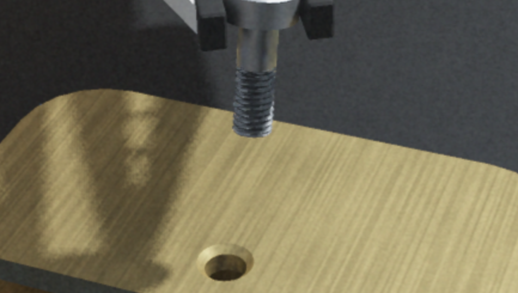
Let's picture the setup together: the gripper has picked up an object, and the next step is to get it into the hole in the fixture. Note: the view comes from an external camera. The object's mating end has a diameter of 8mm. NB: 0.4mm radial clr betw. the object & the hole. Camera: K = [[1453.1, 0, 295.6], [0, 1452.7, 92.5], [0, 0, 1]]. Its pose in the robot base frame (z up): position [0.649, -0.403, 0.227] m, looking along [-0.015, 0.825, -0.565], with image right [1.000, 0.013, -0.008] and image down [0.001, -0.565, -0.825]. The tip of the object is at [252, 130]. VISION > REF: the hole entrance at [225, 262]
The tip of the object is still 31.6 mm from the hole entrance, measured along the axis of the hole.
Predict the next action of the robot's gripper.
Swing the object's rear end 5° left and 11° closer to the camera, pivoting on its tip. Shift the object 6 mm left and 3 mm closer to the camera. Then guide it straight in.
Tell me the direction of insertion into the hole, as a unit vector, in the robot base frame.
[0.00, 0.00, -1.00]
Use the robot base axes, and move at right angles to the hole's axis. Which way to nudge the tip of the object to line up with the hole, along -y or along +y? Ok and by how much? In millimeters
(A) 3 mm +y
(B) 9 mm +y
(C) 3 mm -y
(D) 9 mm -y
C
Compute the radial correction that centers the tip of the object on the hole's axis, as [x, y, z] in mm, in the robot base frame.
[-6.2, -3.0, 0.0]
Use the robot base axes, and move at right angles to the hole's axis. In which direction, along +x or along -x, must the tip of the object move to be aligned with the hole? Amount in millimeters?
-x, 6 mm
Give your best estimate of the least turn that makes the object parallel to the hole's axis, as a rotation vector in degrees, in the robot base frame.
[11, -4, 0]
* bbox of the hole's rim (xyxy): [204, 248, 246, 276]
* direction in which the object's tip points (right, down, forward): [-0.07, 0.92, 0.40]
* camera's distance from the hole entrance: 30.4 cm
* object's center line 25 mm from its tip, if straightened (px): [248, 22]
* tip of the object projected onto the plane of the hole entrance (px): [255, 252]
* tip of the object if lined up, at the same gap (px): [219, 139]
